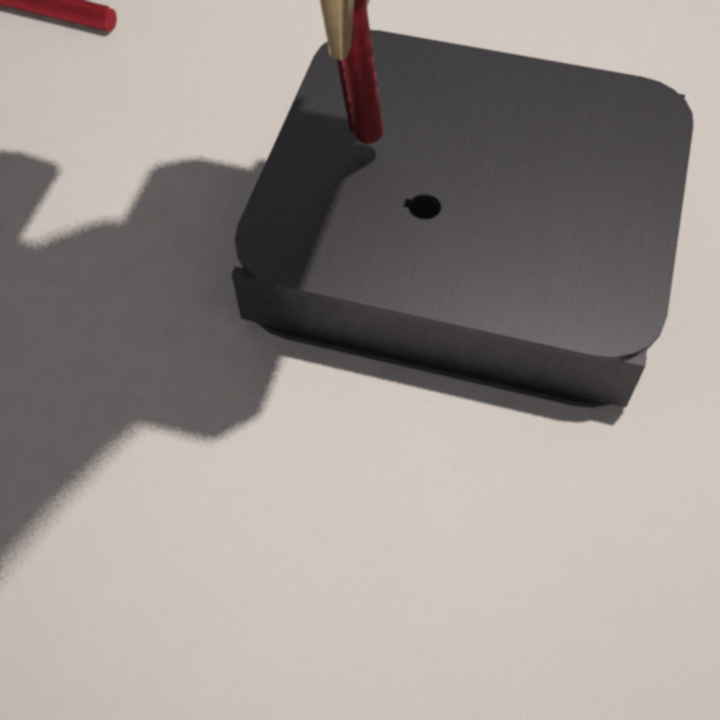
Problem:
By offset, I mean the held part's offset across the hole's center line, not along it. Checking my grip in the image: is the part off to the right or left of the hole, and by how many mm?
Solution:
Left, 18 mm
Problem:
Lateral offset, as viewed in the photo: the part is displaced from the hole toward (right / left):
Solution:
Left
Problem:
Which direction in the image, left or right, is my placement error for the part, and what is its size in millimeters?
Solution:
Left, 18 mm
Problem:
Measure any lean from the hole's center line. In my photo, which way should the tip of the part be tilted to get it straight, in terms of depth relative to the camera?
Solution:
Toward the camera
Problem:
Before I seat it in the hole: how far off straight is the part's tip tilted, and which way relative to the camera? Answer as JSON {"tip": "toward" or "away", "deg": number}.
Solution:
{"tip": "away", "deg": 10}
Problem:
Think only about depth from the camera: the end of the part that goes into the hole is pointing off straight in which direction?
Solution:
Away from the camera
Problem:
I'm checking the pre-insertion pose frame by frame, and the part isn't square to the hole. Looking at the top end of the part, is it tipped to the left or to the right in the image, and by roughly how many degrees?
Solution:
To the left, about 5°
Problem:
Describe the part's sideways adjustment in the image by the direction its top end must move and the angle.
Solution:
Right, 5°
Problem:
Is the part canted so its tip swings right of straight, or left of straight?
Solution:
Right
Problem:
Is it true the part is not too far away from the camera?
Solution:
No
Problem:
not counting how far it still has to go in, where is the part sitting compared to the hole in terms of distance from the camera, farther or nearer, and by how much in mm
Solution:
farther, 22 mm
